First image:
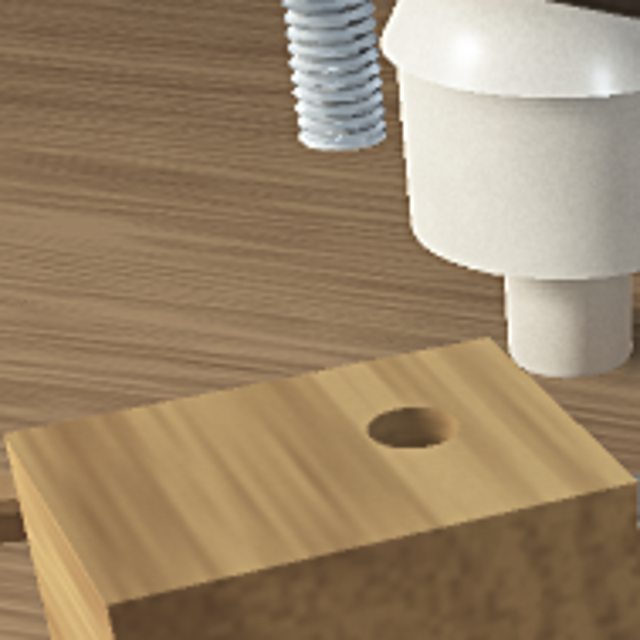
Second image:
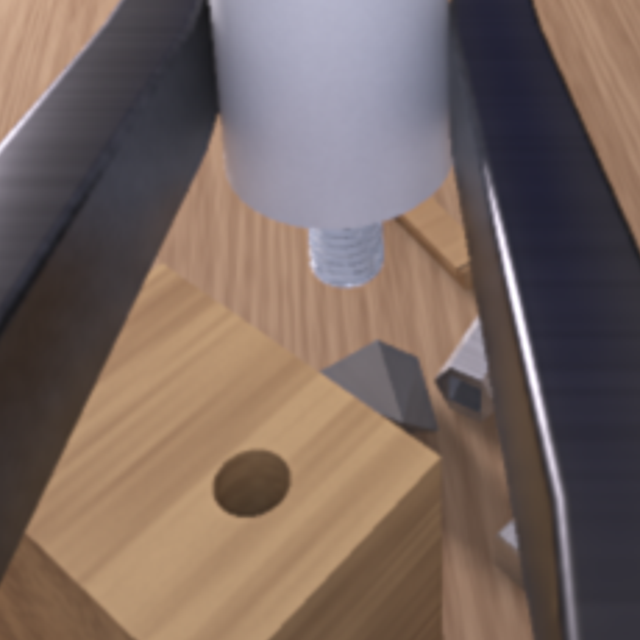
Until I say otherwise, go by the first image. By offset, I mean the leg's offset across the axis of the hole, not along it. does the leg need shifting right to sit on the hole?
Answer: yes
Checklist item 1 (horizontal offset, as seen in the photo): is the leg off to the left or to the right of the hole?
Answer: Left
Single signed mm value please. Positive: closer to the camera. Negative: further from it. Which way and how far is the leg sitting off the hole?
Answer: -18.6
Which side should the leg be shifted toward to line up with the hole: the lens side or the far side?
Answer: the lens side
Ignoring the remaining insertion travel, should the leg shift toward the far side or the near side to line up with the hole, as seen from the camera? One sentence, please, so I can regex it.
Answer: It should shift toward the near side.
